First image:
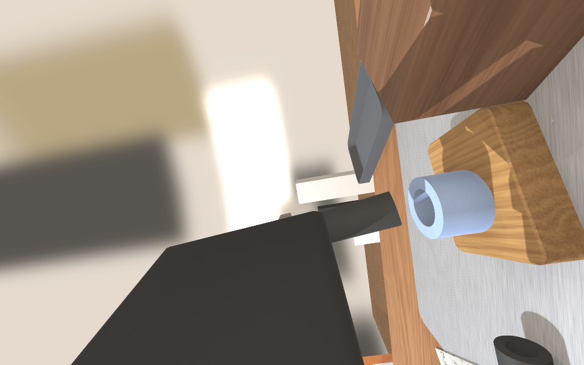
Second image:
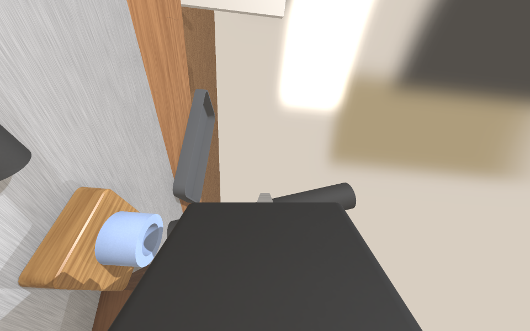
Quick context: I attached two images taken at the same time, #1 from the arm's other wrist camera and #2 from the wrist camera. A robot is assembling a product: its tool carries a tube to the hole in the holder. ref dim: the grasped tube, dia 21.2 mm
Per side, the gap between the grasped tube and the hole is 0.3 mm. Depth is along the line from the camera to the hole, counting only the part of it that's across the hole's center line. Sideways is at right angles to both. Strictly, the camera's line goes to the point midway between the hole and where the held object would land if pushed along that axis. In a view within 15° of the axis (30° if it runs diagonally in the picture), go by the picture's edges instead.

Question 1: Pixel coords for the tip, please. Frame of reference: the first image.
[394, 208]
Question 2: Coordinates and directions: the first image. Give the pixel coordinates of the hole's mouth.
[423, 207]
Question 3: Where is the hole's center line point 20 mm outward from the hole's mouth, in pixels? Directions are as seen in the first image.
[387, 213]
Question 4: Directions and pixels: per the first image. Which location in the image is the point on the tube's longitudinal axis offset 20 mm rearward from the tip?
[361, 217]
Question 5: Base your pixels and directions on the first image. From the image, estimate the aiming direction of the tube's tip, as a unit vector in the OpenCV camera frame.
[0.90, -0.32, -0.31]
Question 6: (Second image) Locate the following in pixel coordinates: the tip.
[173, 235]
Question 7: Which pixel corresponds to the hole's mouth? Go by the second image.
[150, 239]
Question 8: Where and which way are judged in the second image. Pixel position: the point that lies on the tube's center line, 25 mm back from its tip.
[207, 227]
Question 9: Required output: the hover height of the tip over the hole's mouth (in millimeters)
13.9
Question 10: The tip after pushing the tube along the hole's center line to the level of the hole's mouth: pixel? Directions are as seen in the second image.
[154, 233]
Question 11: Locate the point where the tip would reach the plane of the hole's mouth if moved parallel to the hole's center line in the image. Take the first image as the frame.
[418, 204]
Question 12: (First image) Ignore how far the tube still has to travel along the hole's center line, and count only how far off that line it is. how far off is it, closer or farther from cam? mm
farther, 4.4 mm
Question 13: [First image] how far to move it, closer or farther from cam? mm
closer, 4.4 mm
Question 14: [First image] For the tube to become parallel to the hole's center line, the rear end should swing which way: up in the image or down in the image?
up
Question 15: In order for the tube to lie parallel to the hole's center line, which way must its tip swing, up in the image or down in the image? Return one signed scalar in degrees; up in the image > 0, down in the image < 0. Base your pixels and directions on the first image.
-7
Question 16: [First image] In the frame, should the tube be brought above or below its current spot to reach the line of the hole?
Below
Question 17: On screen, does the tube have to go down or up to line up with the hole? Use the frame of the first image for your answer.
Down
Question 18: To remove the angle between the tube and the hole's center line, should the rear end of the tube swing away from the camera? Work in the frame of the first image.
no
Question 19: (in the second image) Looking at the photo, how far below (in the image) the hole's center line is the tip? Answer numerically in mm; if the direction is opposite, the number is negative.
-3.8
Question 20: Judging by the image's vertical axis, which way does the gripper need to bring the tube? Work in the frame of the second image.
Down
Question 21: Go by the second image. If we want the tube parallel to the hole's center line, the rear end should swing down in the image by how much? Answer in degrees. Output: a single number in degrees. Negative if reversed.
17
